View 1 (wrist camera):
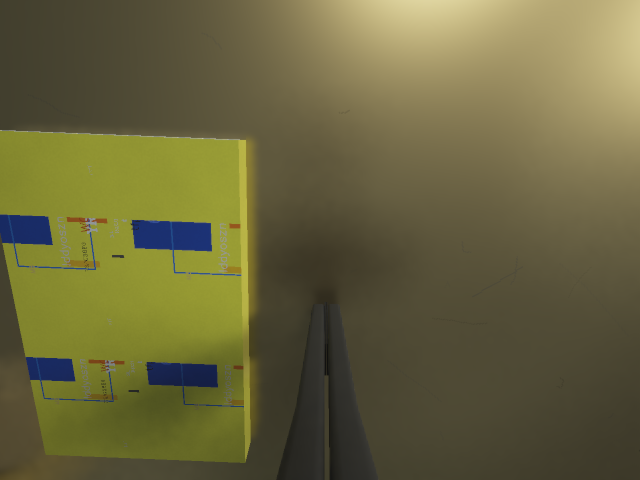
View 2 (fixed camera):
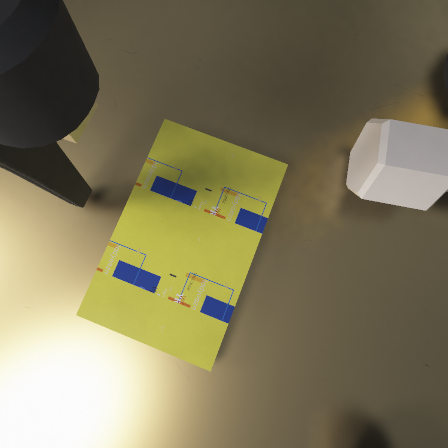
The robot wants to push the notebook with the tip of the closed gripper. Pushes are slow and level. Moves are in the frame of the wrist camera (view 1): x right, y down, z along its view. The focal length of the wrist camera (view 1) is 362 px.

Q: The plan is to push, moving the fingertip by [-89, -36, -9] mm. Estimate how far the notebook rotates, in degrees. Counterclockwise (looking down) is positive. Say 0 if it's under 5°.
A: 32
